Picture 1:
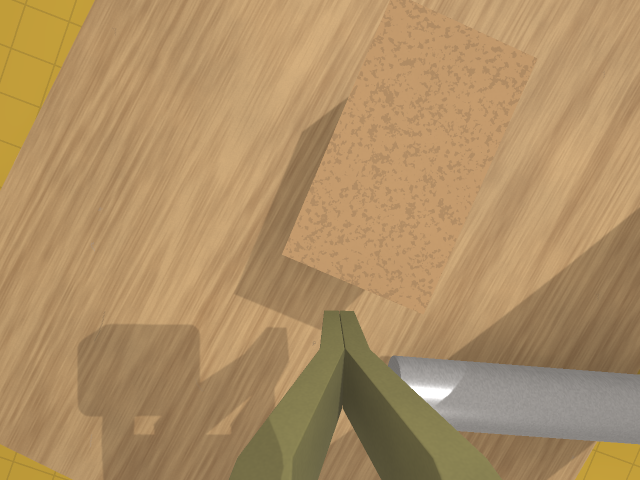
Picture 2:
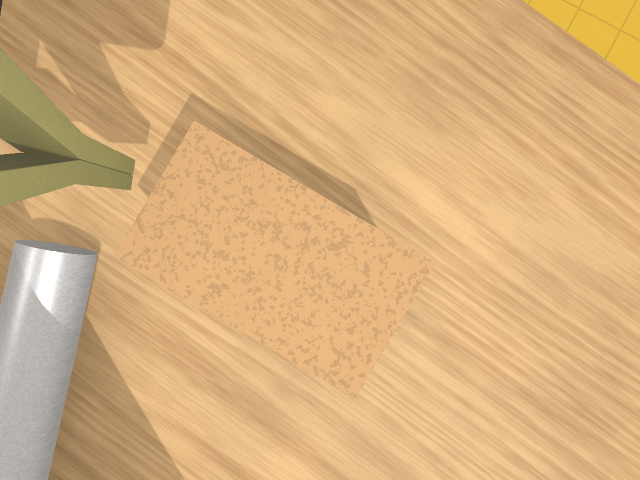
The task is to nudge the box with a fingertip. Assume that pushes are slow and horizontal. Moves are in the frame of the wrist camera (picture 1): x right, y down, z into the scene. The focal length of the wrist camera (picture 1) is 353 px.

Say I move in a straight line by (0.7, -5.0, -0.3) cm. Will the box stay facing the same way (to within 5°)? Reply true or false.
false

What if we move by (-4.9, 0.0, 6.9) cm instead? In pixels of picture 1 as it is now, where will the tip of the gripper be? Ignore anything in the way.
(245, 303)

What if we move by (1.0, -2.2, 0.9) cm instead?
(361, 275)

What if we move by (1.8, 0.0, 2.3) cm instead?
(376, 322)

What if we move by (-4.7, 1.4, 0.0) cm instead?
(211, 374)

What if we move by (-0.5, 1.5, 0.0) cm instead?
(324, 376)

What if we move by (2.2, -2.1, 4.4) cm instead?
(377, 270)

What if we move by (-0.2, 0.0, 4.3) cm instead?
(330, 313)
